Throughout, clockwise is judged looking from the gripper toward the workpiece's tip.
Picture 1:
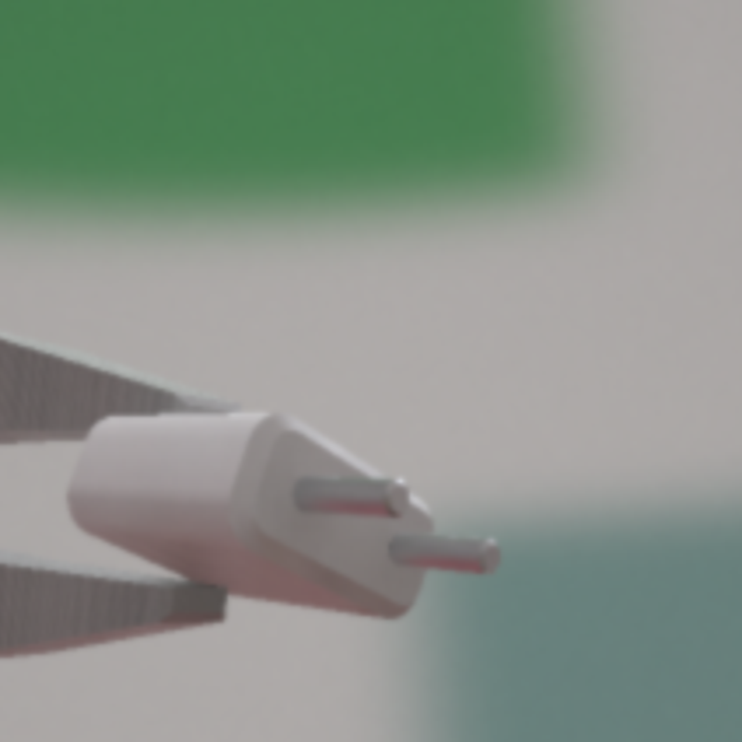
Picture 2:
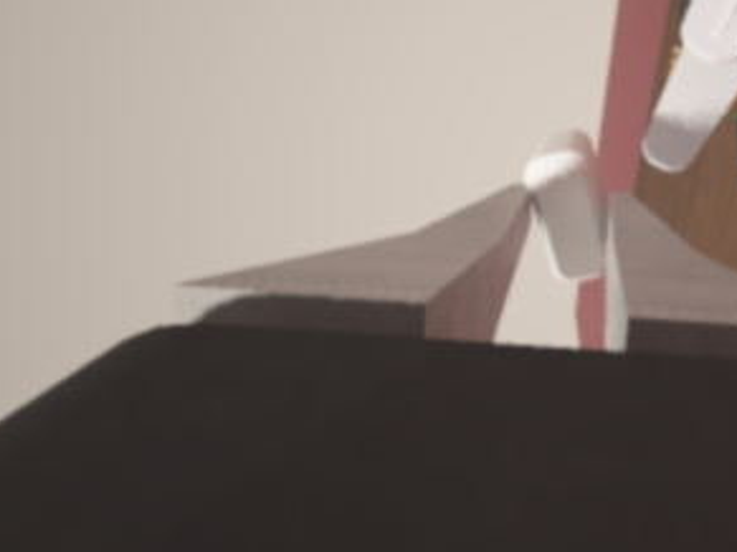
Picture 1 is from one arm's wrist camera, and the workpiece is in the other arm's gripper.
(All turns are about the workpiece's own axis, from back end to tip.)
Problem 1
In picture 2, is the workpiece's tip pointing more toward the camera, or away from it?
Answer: Away

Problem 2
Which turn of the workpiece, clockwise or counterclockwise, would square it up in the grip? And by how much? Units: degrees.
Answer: 18.5° clockwise
